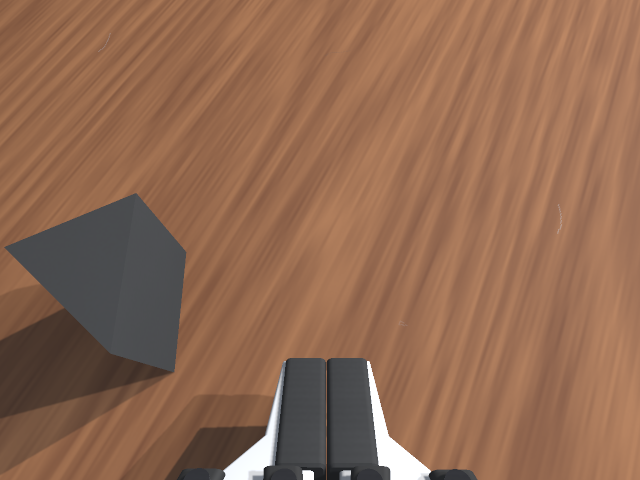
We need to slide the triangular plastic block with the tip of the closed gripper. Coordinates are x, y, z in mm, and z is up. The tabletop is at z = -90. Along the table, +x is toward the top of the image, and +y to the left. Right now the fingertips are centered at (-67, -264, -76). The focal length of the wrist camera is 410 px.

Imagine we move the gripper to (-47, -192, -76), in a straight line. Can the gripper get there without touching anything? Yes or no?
No
